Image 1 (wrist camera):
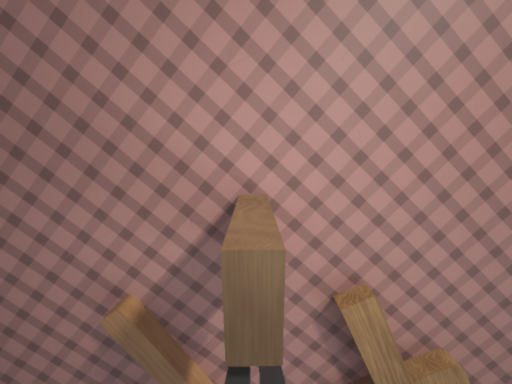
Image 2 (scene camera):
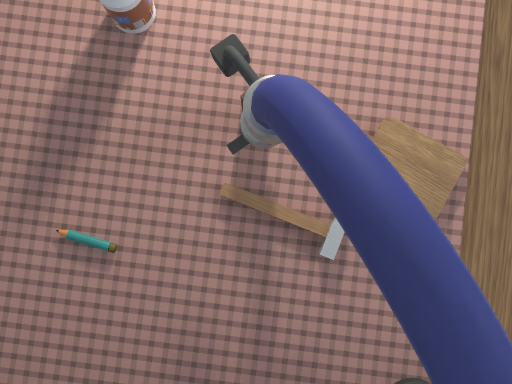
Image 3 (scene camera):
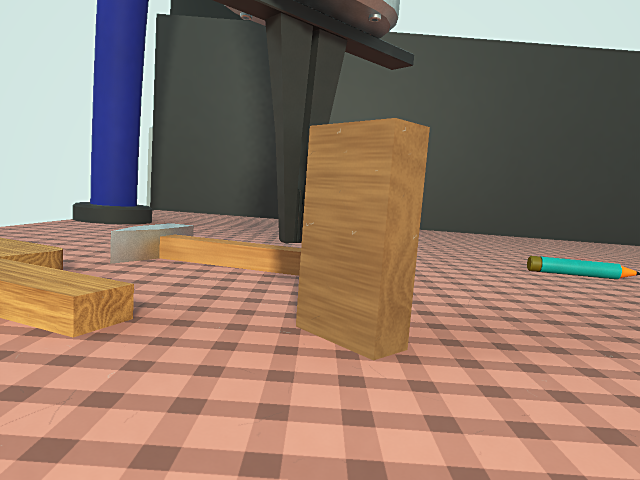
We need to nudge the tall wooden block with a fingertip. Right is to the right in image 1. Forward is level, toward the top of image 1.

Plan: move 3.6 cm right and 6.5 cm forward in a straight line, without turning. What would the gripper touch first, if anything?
The tall wooden block
